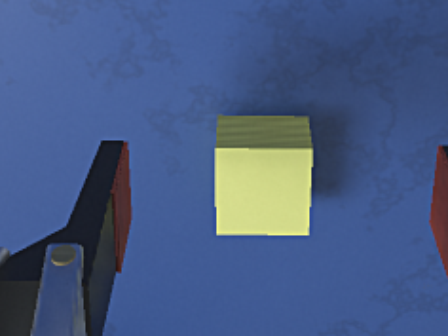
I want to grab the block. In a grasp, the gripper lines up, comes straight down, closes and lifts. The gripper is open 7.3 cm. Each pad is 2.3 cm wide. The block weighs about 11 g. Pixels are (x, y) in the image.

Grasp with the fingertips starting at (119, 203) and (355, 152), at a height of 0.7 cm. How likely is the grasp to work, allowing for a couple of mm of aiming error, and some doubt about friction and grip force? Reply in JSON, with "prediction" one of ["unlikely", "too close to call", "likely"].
{"prediction": "likely"}
